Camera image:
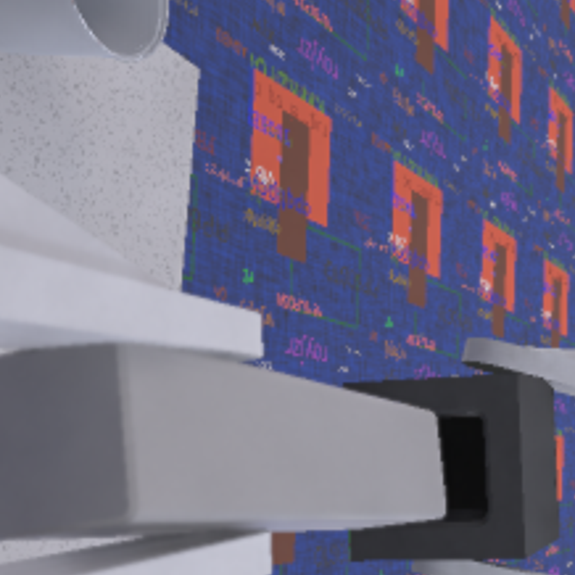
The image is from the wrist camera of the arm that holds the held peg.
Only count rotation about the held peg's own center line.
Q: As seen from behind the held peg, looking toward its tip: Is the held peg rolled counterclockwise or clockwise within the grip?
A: Counterclockwise
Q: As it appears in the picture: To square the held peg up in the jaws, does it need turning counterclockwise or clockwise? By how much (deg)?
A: Clockwise, 6°
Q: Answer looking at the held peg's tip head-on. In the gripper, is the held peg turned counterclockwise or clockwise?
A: Clockwise
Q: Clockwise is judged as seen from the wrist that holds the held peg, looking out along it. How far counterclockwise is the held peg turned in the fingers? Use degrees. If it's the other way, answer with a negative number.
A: 6
